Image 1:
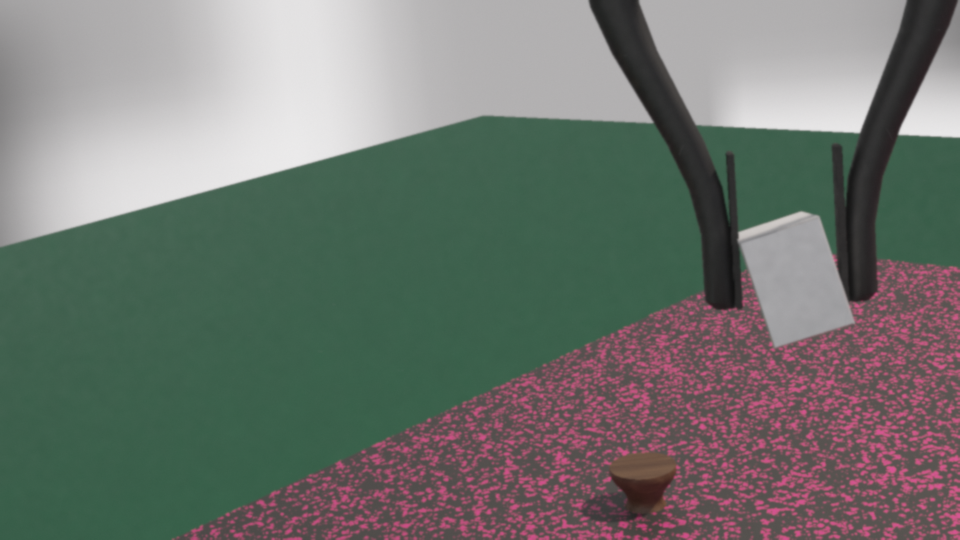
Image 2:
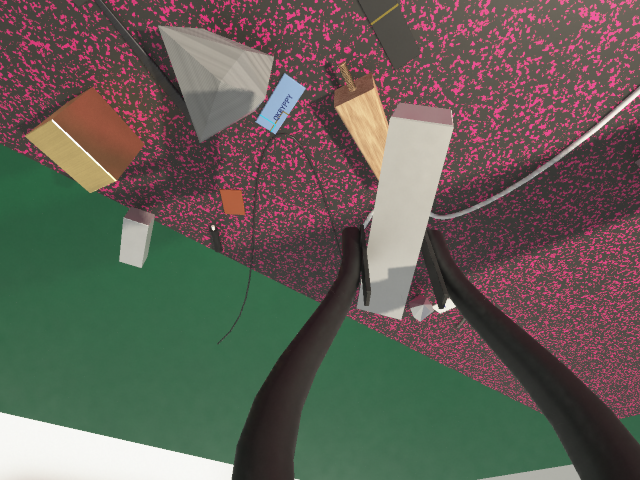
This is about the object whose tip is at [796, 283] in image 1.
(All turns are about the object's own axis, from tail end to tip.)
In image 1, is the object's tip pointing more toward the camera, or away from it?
Toward

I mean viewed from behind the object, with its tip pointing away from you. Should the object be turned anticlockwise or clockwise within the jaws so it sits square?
Anticlockwise
